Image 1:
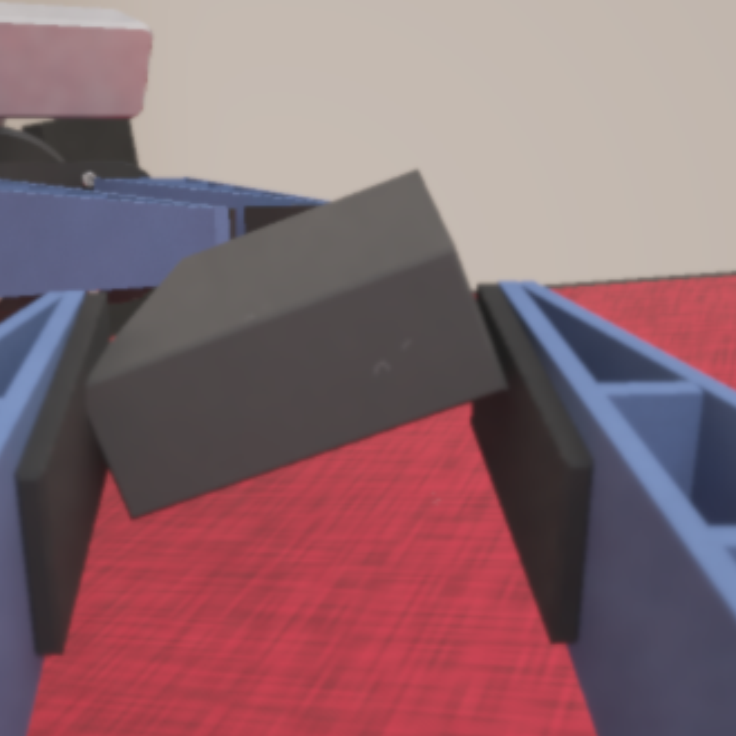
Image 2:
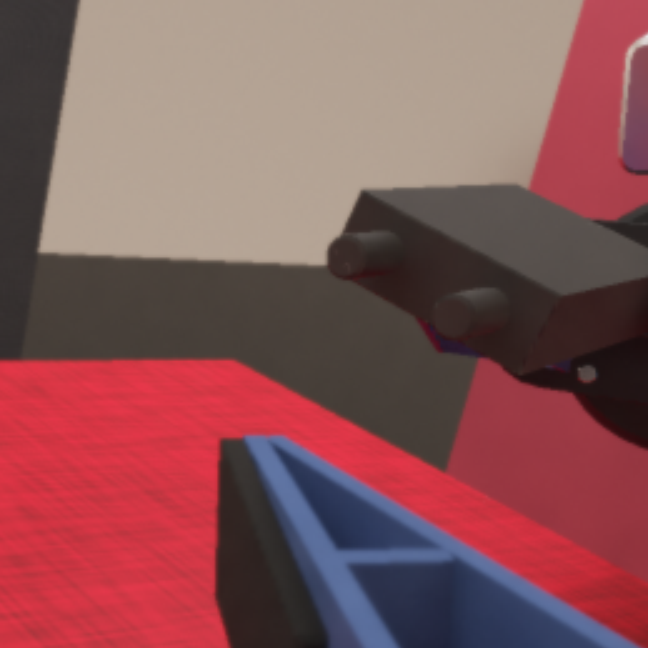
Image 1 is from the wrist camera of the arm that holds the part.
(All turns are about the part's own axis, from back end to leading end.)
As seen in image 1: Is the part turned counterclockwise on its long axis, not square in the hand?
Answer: Yes

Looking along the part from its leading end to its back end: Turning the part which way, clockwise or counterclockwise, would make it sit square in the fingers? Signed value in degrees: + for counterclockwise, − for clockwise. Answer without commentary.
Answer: 20
